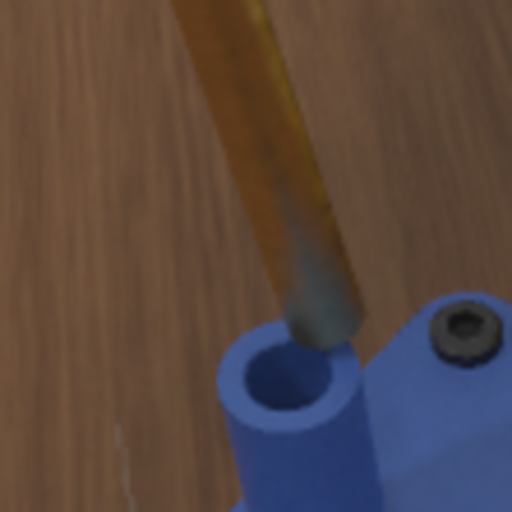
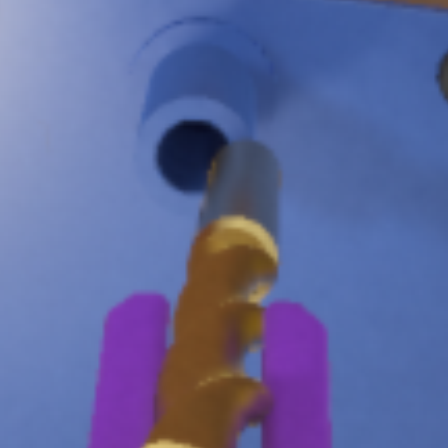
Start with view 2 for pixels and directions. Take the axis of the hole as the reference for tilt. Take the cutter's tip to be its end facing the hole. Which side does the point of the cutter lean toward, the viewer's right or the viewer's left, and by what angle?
The viewer's right, 2°
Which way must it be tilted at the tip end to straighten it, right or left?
left
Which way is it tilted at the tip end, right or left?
right
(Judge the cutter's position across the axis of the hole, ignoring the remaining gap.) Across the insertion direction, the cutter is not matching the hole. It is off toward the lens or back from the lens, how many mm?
Back from the lens, 0.7 mm.
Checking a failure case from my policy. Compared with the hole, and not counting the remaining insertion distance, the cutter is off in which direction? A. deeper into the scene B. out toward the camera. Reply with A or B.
A
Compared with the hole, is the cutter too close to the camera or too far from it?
Too far
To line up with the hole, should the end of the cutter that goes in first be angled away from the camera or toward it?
toward
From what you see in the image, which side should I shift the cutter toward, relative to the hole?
The left
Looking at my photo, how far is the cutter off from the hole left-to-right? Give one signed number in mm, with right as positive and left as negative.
+4.3 mm
